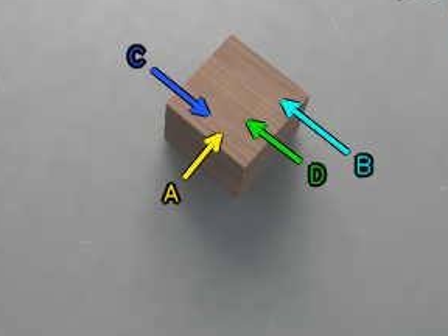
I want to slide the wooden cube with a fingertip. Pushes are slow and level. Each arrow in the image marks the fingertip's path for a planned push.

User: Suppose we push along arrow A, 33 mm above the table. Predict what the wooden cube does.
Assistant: It slides along with almost no turn.
